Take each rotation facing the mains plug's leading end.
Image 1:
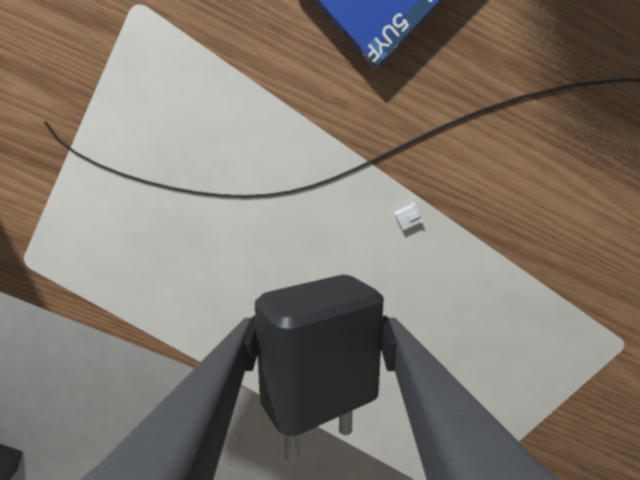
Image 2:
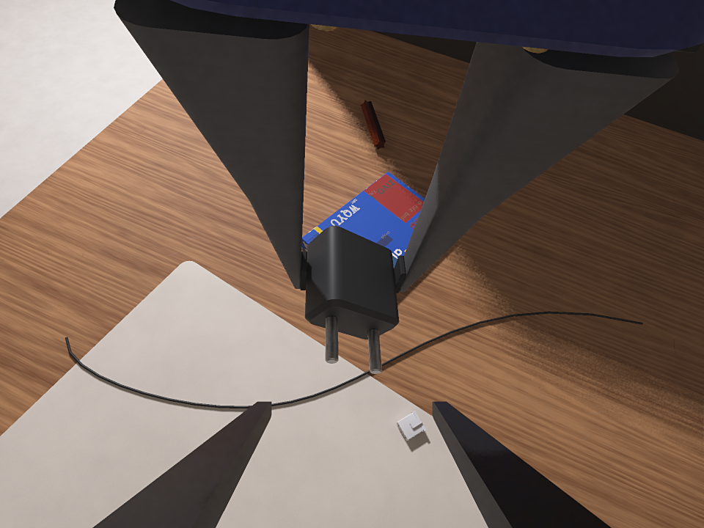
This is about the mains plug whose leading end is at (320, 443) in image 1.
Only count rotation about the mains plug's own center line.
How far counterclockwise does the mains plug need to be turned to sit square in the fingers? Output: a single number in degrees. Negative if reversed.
31
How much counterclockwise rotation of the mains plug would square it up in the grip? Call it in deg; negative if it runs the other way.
31
